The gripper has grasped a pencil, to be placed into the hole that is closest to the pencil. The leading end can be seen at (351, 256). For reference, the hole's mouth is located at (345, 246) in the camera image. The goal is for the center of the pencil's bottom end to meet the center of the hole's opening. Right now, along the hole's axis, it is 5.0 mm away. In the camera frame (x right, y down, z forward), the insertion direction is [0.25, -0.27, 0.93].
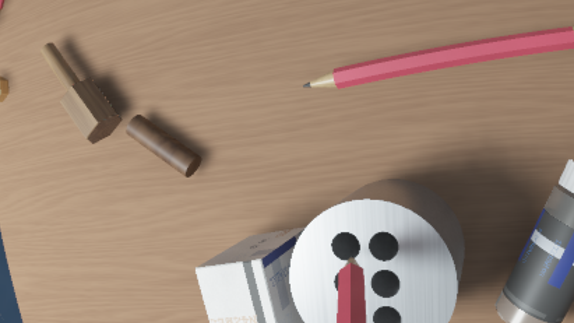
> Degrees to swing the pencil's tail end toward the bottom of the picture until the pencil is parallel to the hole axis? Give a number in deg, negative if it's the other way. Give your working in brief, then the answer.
Leading end at (351, 256)
30 mm back along its center line: (351, 290)
If it were straight, that would be at (330, 280)
The difference has a component of 9.6 px toward the bottom of the picture
At about 2.7 px/mm, that's 9.6 / 2.7 = 3.6 mm
Its tail end leans asin(3.6 / 30) = 7° that way, so its leading end points toward the top of the picture
Final answer: -7
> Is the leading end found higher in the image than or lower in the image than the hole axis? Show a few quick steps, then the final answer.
Leading end at (351, 256), hole at (345, 246)
Gap along the axis ≈ 5.0 mm
Pushed straight in, it lands at (354, 253)
Its miss has a component of 6.4 px toward the bottom of the picture
Scale that way ≈ 2.36 px/mm
Offset = 6.4 / 2.36 = 2.7 mm
Final answer: Lower
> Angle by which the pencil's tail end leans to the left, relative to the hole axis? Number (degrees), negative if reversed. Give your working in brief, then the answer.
Leading end at (351, 256)
30 mm back along its center line: (351, 290)
If it were straight, that would be at (330, 280)
The difference has a component of 20.3 px to the right
At about 2.77 px/mm, that's 20.3 / 2.77 = 7.3 mm
Its tail end leans asin(7.3 / 30) = 14° that way, so its leading end points to the left
Final answer: -14
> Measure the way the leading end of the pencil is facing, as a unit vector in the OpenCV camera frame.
[0.00, -0.39, 0.92]
